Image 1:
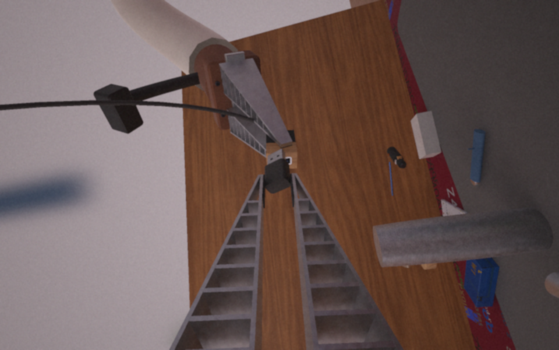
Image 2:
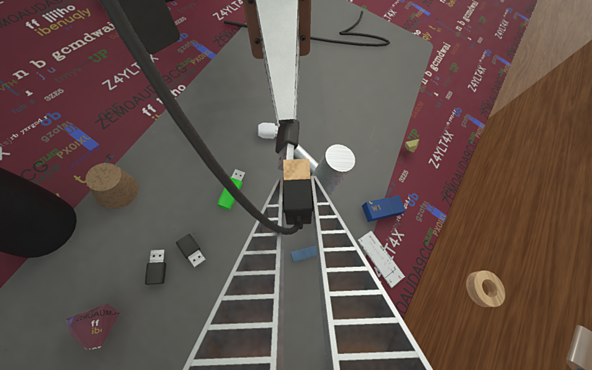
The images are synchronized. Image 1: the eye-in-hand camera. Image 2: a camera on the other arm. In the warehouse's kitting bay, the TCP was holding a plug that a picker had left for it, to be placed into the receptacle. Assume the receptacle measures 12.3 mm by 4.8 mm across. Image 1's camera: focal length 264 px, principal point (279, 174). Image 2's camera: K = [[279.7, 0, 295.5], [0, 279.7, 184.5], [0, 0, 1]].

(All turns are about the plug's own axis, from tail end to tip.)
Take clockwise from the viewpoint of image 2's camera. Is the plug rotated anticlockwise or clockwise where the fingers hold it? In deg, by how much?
30° clockwise
